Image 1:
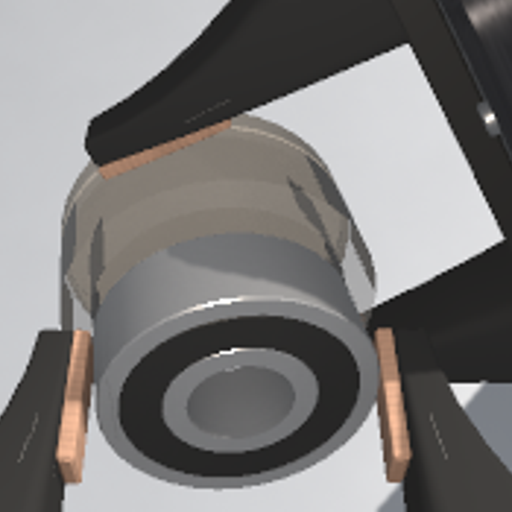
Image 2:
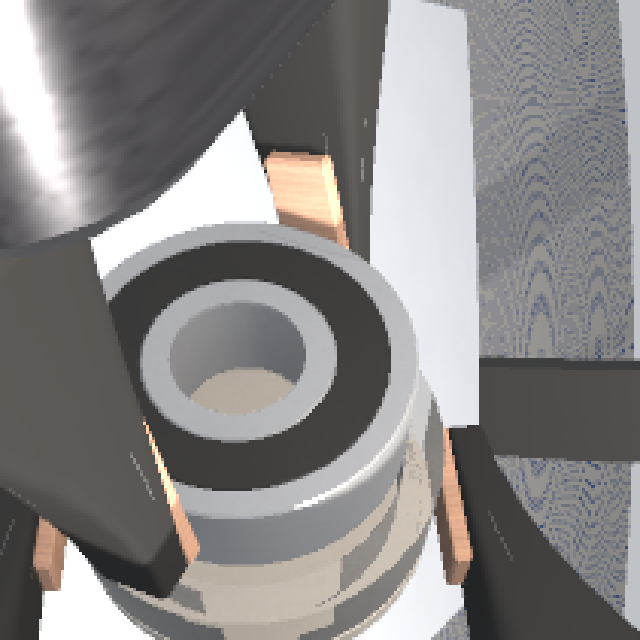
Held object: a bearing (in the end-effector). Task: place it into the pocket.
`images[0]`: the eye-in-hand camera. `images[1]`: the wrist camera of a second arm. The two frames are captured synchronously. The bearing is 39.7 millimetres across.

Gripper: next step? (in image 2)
It's lined up and straight, so push it straight in.
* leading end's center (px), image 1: [225, 336]
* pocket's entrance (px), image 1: [220, 311]
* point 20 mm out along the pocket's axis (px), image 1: [240, 396]
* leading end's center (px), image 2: [245, 418]
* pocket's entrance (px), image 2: [246, 442]
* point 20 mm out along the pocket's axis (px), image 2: [236, 363]
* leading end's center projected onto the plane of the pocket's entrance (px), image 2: [248, 441]
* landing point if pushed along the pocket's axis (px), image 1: [219, 310]

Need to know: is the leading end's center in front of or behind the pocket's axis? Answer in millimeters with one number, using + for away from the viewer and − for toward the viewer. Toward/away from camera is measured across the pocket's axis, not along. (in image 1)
0

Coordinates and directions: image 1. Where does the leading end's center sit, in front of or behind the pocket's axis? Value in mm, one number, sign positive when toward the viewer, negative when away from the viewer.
0
